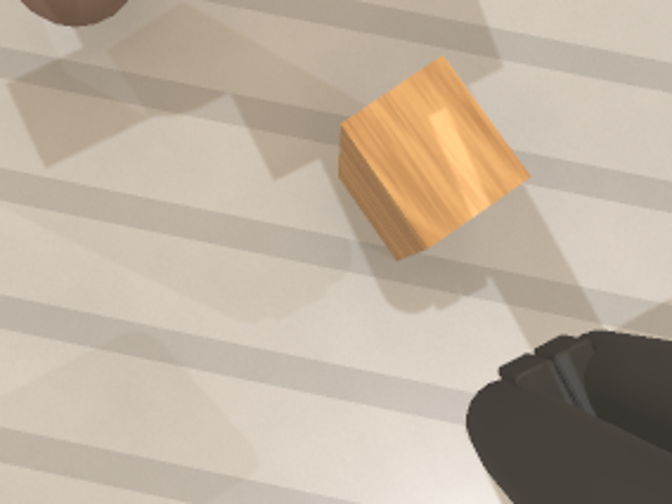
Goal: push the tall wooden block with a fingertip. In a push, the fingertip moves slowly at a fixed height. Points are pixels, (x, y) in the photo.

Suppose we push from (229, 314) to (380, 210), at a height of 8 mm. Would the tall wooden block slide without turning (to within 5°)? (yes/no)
yes
